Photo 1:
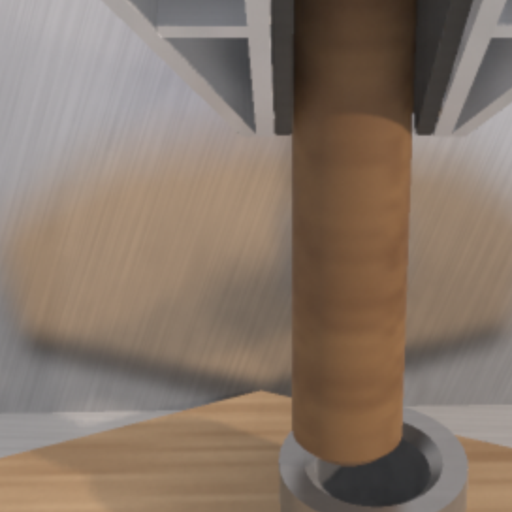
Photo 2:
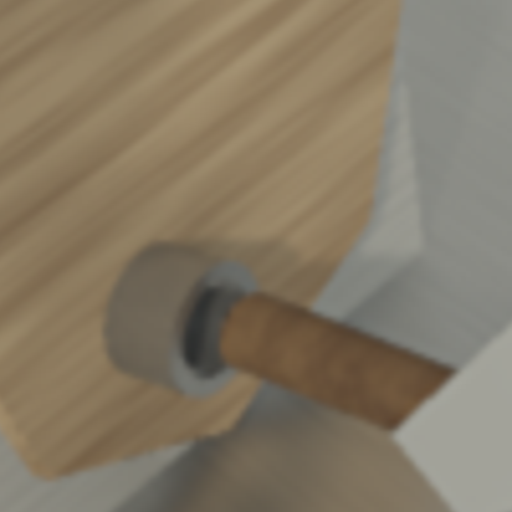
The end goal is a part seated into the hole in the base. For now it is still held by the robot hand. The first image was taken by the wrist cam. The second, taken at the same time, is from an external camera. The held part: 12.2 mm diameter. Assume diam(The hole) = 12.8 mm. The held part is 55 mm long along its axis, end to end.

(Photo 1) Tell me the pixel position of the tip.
(346, 440)
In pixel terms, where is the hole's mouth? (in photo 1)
(372, 458)
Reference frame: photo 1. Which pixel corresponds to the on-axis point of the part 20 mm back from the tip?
(349, 274)
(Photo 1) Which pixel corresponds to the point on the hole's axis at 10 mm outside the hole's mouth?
(373, 381)
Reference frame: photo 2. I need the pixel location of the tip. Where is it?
(239, 326)
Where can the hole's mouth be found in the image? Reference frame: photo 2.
(215, 329)
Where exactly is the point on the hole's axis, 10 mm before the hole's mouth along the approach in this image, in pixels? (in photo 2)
(271, 347)
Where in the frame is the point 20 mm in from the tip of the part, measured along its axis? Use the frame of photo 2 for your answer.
(350, 370)
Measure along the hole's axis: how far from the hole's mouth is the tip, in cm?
0.2 cm
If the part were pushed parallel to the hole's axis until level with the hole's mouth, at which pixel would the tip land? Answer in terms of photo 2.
(228, 322)
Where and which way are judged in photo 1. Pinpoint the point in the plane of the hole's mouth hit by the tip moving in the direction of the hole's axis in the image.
(346, 456)
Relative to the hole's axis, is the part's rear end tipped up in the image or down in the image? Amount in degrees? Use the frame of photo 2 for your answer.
3° down
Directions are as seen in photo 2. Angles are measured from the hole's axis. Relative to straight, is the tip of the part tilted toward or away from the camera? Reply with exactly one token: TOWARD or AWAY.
TOWARD
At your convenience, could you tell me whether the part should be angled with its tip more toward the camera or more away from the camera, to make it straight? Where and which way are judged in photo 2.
Away
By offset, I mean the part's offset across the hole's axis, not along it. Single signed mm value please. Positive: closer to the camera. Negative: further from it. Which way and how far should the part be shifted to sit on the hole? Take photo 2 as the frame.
2
